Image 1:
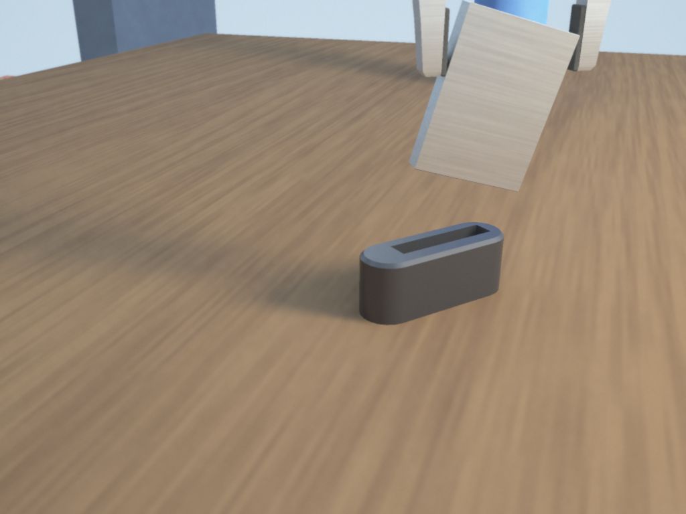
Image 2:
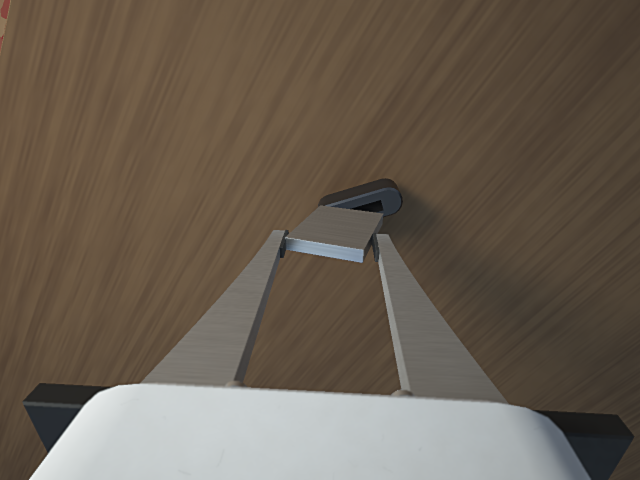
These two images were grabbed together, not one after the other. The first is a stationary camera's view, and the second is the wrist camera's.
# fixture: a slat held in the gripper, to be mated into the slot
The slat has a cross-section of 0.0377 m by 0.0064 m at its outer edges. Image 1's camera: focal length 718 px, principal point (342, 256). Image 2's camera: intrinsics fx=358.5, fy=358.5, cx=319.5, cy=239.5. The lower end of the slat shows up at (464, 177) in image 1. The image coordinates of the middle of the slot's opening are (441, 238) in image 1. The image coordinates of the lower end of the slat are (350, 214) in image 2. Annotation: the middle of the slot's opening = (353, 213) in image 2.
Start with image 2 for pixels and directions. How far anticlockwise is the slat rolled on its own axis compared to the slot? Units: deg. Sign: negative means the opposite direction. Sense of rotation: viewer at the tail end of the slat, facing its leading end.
-19

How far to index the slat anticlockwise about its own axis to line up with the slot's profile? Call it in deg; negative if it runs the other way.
+19

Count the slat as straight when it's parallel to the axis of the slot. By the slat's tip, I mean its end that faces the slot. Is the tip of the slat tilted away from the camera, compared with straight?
Yes

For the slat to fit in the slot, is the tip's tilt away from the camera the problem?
Yes
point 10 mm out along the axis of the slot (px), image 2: (353, 219)
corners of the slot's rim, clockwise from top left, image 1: (390, 246), (476, 224), (490, 231), (403, 253)

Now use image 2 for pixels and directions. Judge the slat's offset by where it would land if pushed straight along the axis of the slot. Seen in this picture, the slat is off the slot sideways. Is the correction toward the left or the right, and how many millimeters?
Toward the right, 2 mm

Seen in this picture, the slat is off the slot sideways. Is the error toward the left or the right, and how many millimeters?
Toward the left, 2 mm
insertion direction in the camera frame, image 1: [0.00, 0.91, 0.40]
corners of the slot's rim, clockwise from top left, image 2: (323, 216), (380, 199), (383, 210), (327, 226)
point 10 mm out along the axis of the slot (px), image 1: (443, 211)

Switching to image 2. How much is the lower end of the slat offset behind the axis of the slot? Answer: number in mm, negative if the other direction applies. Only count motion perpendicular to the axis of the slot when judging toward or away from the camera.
-9
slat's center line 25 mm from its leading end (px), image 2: (338, 229)
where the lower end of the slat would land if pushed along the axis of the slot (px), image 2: (349, 200)
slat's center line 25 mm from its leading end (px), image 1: (490, 103)
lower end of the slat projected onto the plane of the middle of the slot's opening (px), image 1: (458, 247)

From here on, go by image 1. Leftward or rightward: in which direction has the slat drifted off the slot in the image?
Rightward
